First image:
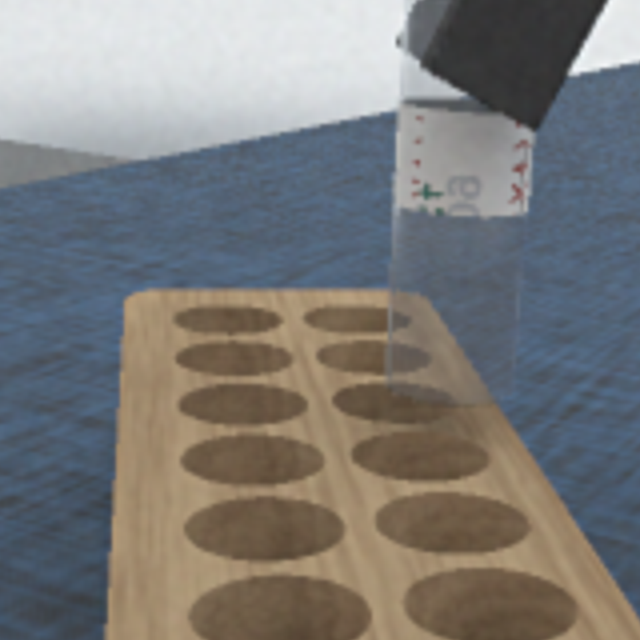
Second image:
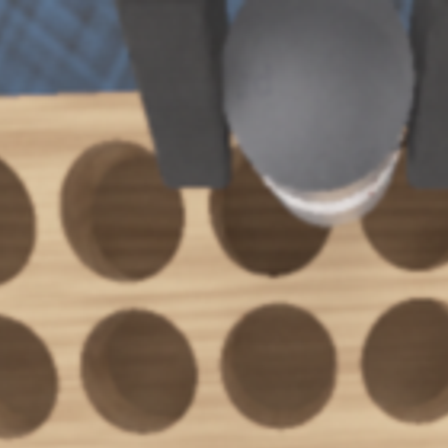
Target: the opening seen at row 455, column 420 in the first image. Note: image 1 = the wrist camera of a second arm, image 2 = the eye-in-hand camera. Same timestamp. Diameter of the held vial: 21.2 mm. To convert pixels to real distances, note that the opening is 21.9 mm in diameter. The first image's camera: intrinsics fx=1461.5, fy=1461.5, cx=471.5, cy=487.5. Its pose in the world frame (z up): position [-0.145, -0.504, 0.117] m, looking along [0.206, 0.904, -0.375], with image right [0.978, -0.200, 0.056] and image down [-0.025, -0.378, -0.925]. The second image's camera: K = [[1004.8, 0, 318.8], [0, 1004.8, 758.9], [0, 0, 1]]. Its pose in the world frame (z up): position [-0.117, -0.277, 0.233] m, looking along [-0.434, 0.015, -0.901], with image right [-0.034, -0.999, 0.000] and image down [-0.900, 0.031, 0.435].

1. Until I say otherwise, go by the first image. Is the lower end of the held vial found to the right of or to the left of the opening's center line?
right
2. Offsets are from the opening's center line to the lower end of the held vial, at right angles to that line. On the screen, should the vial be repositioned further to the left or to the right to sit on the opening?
It should be repositioned further to the left.
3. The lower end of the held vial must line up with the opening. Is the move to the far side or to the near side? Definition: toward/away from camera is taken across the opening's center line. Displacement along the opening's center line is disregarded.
near side
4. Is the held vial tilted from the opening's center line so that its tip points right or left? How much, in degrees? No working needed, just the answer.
left, 1 degree
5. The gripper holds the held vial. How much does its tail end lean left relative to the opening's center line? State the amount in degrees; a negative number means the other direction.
-1
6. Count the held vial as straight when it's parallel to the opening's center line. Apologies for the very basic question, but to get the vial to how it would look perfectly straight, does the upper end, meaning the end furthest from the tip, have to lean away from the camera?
No
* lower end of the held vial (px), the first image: [449, 390]
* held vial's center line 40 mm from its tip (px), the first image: [464, 143]
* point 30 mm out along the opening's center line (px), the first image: [429, 266]
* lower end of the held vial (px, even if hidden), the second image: [330, 153]
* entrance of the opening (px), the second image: [421, 201]
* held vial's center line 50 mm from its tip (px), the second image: [320, 100]
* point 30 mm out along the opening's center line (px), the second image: [440, 188]
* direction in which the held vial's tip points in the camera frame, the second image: [0.03, -0.42, 0.91]
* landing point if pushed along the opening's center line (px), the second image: [330, 156]
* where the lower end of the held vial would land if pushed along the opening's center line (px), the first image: [447, 421]
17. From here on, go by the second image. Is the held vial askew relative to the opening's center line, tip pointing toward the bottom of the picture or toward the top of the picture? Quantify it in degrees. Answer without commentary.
down, 1 degree
